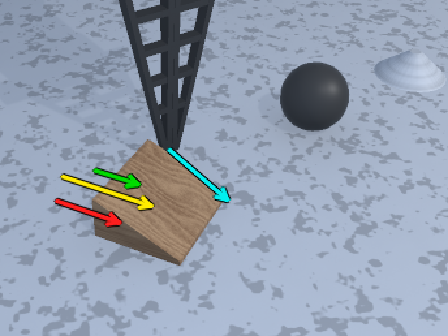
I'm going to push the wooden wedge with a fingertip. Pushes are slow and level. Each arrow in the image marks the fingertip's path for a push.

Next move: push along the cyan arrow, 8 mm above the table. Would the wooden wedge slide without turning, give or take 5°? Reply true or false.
false
